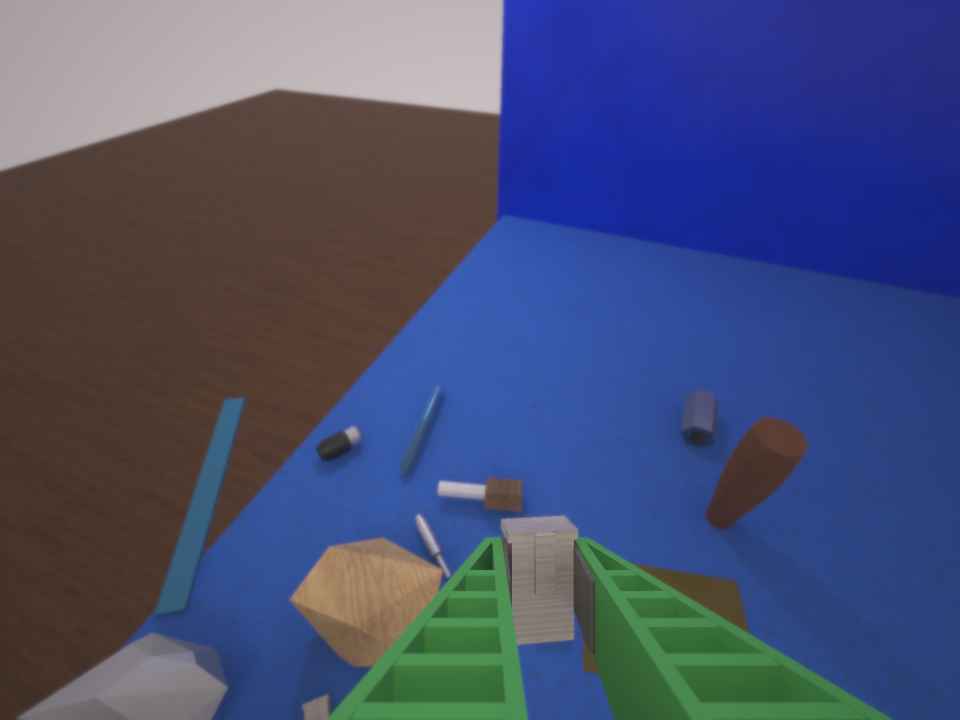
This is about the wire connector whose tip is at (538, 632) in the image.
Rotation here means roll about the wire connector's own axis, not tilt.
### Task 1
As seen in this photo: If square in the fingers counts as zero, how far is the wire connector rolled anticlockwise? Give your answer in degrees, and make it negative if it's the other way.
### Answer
+8

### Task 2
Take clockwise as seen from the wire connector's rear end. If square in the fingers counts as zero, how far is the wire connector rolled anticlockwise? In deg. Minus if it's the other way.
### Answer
+8

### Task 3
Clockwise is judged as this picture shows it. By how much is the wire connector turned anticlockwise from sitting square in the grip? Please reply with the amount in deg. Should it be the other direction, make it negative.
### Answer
+8
